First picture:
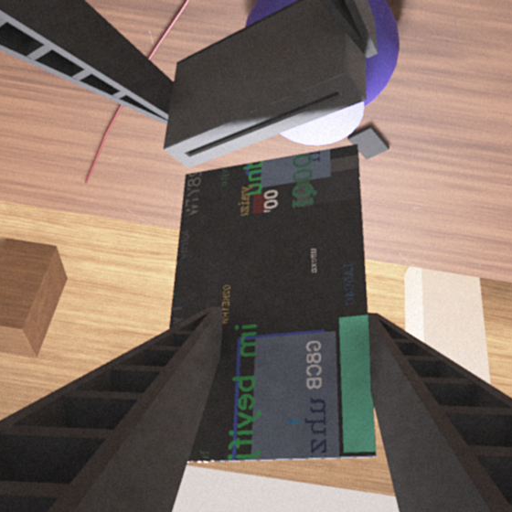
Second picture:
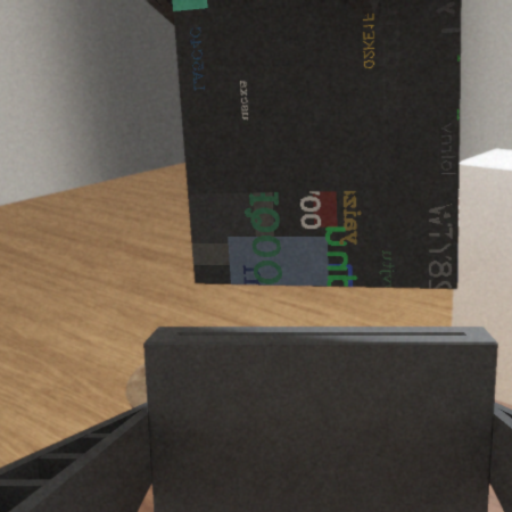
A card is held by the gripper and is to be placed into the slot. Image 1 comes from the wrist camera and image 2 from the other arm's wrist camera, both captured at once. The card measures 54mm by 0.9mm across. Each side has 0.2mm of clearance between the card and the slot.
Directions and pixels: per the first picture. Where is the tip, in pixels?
[268, 160]

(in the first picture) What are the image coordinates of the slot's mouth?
[257, 126]

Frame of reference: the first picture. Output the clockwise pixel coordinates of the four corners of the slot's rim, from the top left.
[189, 152], [334, 94], [336, 97], [191, 154]

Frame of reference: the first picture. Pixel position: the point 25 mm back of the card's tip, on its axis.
[266, 232]

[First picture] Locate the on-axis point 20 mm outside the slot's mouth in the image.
[253, 183]

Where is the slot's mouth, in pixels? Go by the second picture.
[320, 333]

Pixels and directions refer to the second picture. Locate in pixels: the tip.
[319, 286]

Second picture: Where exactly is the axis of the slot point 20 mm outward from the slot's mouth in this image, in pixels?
[320, 229]

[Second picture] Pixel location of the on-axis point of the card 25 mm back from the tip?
[315, 156]

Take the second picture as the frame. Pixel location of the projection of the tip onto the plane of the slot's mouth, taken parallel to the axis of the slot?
[319, 325]

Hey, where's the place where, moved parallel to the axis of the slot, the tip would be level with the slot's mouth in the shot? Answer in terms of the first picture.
[269, 138]

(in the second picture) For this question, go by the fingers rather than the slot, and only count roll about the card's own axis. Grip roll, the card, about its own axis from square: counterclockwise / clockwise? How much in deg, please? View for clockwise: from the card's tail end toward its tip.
16° counterclockwise

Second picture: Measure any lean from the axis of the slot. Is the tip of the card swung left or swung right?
It's swung right.

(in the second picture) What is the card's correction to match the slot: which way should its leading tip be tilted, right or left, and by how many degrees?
Left, 2 degrees

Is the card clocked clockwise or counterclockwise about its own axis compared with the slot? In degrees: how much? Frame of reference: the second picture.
16° clockwise

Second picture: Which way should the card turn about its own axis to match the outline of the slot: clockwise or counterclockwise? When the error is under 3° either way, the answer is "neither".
Counterclockwise

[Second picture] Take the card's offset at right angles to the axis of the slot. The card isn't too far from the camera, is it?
Yes, it is.

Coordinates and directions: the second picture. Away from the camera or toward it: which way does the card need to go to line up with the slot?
toward

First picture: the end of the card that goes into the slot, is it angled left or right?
left

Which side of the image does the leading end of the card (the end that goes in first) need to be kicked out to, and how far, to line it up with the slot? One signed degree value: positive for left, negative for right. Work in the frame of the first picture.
-2°

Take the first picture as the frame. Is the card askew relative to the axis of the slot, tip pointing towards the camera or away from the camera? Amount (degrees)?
1° away
